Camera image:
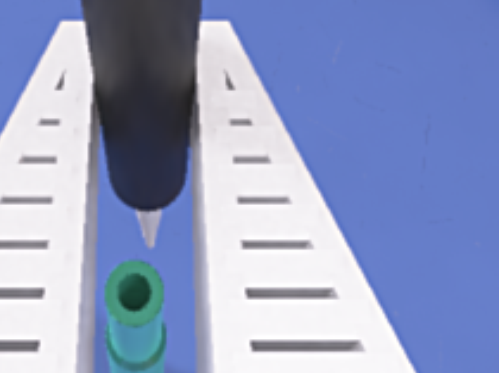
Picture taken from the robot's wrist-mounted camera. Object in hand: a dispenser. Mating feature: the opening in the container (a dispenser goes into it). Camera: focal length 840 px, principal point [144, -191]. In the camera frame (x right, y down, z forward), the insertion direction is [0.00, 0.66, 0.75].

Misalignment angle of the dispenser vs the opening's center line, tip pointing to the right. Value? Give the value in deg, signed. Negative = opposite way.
1

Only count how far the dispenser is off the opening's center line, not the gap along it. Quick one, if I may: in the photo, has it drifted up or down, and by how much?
Down, 2.6 mm

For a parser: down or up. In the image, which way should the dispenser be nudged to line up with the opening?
up

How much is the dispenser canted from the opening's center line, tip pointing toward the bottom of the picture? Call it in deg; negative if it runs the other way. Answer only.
-3

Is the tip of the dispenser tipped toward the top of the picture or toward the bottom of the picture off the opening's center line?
up

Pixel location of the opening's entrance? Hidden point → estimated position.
[134, 292]

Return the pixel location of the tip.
[150, 244]

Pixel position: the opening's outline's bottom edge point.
[134, 311]

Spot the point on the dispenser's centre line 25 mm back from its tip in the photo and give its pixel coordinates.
[148, 206]

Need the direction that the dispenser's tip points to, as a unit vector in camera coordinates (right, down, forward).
[0.01, 0.63, 0.78]

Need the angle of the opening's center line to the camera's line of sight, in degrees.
12

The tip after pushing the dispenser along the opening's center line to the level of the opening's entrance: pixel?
[149, 305]
